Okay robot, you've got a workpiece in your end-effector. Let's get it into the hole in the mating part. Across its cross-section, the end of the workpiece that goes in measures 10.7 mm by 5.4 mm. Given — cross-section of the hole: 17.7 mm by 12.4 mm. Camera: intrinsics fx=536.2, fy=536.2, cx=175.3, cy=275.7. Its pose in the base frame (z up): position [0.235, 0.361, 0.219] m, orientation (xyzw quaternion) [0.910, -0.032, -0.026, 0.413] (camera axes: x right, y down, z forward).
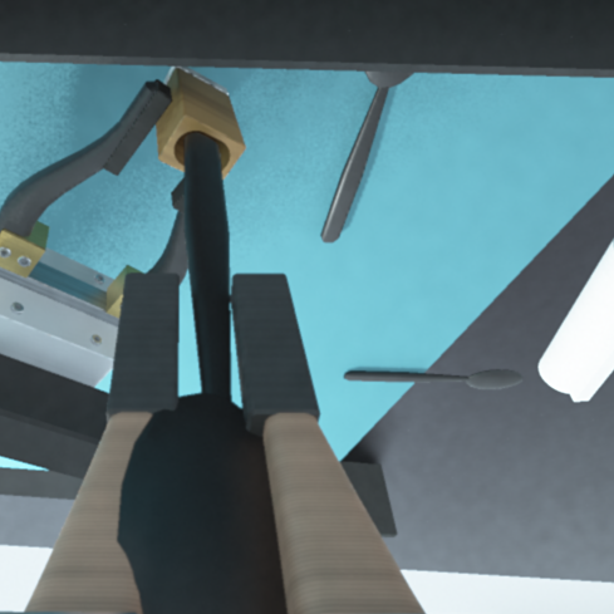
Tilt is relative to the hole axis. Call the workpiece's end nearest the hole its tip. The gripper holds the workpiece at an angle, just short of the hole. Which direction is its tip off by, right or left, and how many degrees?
Right, 3 degrees
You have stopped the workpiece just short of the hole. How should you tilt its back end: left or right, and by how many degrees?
Right, 3°
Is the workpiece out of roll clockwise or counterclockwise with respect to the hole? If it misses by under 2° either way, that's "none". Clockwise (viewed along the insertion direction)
Counterclockwise
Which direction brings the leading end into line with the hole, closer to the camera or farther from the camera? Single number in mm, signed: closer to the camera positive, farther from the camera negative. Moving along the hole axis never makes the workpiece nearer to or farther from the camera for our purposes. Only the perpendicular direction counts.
-5.1
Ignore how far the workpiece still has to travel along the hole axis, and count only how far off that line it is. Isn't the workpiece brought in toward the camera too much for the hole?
Yes
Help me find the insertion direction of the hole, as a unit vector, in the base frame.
[-0.09, -0.11, -0.99]
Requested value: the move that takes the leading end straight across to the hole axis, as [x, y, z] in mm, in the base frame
[0.2, -5.1, 0.6]
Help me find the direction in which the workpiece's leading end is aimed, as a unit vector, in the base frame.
[-0.02, -0.19, -0.98]
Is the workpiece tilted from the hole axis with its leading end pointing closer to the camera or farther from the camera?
Farther
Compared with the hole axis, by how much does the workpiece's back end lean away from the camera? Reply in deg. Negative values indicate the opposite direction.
-5
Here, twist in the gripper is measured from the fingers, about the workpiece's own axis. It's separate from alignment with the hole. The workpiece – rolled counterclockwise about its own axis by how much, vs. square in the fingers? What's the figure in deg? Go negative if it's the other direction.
-26
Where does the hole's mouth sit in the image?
(202, 153)
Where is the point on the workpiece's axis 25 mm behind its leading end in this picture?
(203, 181)
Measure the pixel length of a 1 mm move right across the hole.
3.4
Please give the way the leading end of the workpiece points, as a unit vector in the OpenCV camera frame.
[0.01, -0.62, 0.79]
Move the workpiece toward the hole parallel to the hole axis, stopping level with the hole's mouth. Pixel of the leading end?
(200, 138)
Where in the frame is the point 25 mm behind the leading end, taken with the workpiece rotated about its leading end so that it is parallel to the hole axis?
(211, 186)
